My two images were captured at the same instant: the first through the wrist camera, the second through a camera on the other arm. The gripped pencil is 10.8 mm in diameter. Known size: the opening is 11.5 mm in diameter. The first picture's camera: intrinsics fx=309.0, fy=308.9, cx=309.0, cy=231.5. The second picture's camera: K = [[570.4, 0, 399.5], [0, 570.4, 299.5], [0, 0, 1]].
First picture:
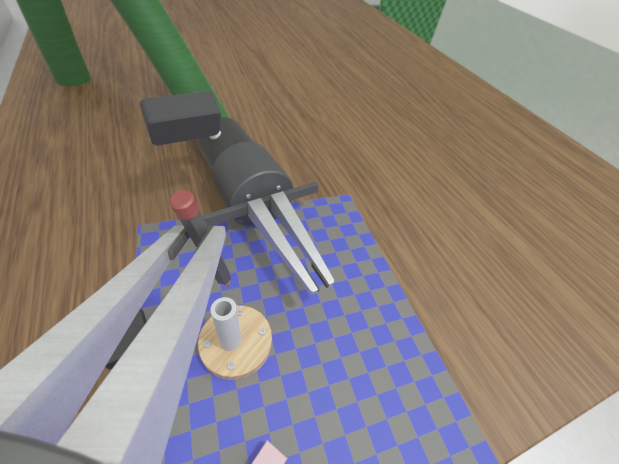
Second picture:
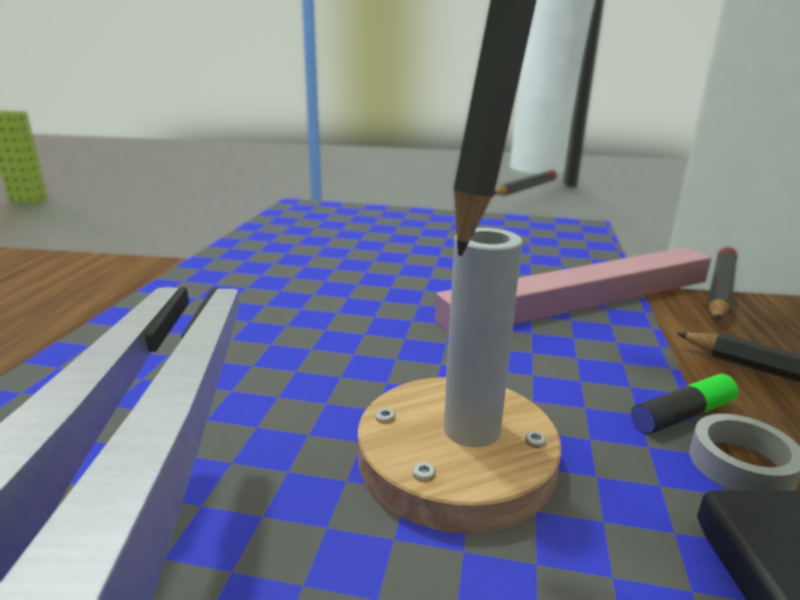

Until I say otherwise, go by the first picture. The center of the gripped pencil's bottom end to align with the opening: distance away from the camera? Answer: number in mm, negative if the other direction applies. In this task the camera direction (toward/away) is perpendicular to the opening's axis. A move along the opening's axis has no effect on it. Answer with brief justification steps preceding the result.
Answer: The first picture: leading end at (228, 286), opening at (223, 308)
The second picture: leading end at (460, 255), opening at (488, 237)
Let g be the gap along the axis, d the offset away from the first picture's camera, and s the offset to the right in the first picture
s ≈ 6.4 mm
In the first picture it looks 14.7 mm out along the axis: 0.45 g + 0.89 d - 0.03 s = 14.7
In the second picture it looks -4.8 mm out along the axis: 0.95 g - 0.3 d = -4.8
Solving: g = 0.2 mm, d = 16.6 mm
So: -16.6
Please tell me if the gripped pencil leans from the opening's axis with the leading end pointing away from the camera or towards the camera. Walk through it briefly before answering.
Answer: Leading end at (228, 286)
50 mm back along its center line: (211, 255)
If it were straight, that would be at (220, 245)
The difference has a component of 7.1 px towards the camera
At about 1.3 px/mm, that's 7.1 / 1.3 = 5.5 mm
Its rear end leans asin(5.5 / 50) = 6° that way, so its leading end points away from the camera
So: Away
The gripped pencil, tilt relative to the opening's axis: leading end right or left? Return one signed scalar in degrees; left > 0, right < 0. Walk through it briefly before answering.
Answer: Leading end at (228, 286)
50 mm back along its center line: (211, 255)
If it were straight, that would be at (220, 245)
The difference has a component of 11.1 px left
At about 1.71 px/mm, that's 11.1 / 1.71 = 6.5 mm
Its rear end leans asin(6.5 / 50) = 7° that way, so its leading end points right
So: -7
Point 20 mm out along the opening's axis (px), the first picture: (220, 294)
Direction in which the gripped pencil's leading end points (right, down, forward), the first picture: [-0.02, 0.52, 0.85]
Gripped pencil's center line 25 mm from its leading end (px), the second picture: (481, 150)
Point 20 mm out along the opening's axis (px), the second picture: (495, 161)
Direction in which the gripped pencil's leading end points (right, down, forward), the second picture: [-0.16, 0.93, 0.33]
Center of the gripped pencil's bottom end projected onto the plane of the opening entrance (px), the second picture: (459, 256)
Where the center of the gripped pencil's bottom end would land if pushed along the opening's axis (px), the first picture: (228, 286)
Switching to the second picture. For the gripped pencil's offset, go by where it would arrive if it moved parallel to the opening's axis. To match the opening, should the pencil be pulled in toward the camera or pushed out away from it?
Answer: Pushed out
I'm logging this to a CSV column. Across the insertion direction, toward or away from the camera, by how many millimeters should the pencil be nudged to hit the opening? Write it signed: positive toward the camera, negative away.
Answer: -16.4
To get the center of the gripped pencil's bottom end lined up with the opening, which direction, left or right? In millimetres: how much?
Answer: 6.8 mm right
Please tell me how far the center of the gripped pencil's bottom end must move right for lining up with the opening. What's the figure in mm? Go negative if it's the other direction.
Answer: 6.8
